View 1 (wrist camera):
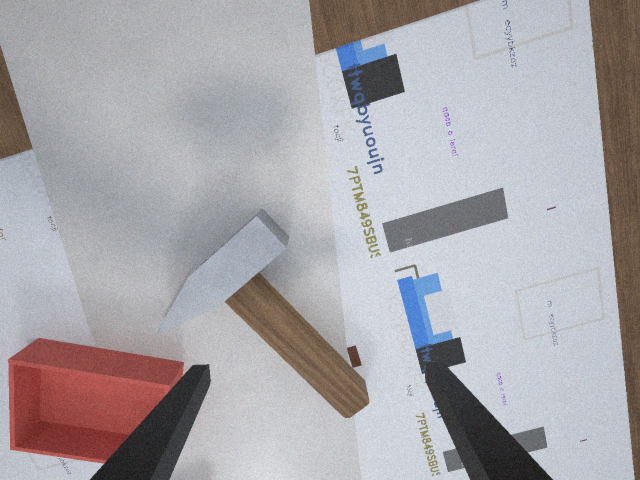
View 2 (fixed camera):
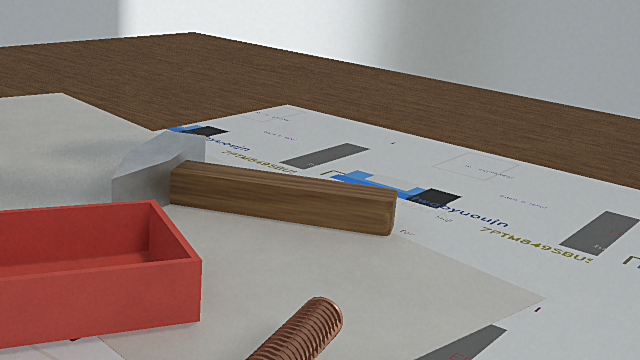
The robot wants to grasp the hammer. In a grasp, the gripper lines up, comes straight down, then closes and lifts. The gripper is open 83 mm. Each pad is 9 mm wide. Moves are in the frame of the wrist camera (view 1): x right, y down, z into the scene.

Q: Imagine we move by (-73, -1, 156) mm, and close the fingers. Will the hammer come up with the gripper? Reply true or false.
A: false

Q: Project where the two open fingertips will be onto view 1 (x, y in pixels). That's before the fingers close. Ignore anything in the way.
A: (179, 301) and (281, 299)

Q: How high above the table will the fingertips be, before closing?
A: 13 mm

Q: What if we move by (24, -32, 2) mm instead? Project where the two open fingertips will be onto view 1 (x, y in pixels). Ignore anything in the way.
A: (272, 287) and (484, 285)

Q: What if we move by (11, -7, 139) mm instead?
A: (278, 296) and (386, 295)

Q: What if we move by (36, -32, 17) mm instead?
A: (306, 284) and (497, 282)

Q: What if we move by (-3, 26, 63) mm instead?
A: (239, 376) and (387, 374)

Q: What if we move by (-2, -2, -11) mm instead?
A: (195, 377) and (429, 374)

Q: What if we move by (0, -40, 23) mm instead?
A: (225, 263) and (410, 261)

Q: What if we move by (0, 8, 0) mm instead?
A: (210, 393) and (425, 389)
